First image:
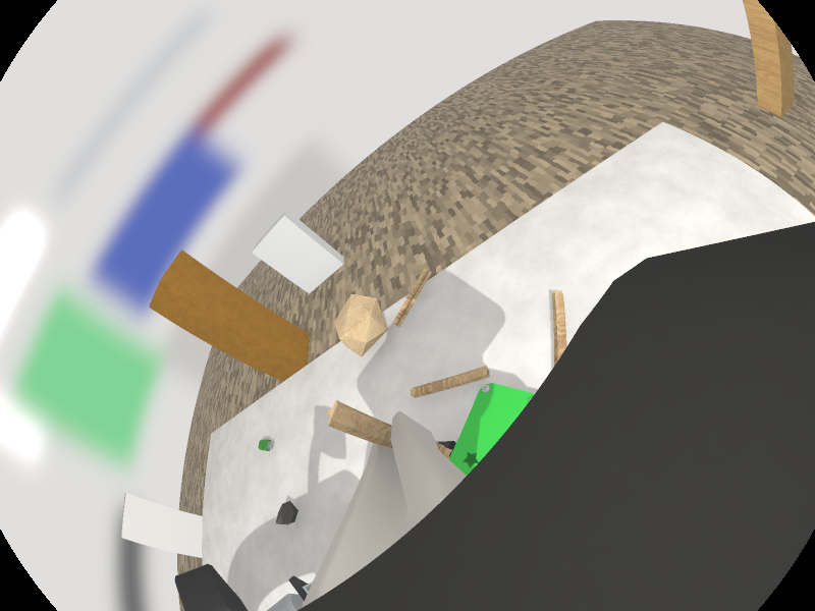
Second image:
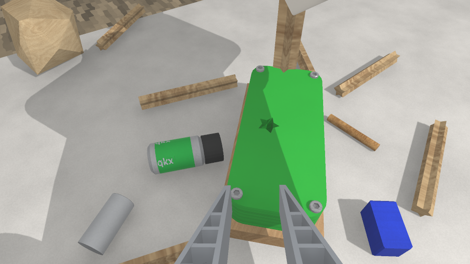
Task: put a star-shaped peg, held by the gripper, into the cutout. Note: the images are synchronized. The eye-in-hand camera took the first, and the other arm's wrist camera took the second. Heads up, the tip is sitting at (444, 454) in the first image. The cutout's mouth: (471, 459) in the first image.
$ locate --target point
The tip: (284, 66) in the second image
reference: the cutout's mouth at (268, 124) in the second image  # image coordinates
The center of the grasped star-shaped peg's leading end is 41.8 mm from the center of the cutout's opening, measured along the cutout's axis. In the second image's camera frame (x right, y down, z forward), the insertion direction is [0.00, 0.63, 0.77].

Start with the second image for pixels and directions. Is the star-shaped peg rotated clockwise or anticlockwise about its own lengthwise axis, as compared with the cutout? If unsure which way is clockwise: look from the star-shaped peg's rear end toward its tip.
clockwise
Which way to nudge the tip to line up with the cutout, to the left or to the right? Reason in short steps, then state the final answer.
Tip at (284, 66), cutout at (268, 124)
Gap along the axis ≈ 41.8 mm
Pushed straight in, it lands at (273, 124)
Its miss has a component of 5.5 px to the right
Scale that way ≈ 1.7 px/mm
Offset = 5.5 / 1.7 = 3.2 mm
Answer: left
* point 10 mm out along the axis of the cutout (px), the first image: (464, 458)
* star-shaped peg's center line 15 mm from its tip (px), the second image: (288, 36)
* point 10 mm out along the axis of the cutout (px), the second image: (270, 112)
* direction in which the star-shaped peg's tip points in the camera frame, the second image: [0.03, 0.67, 0.74]
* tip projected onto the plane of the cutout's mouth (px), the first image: (475, 460)
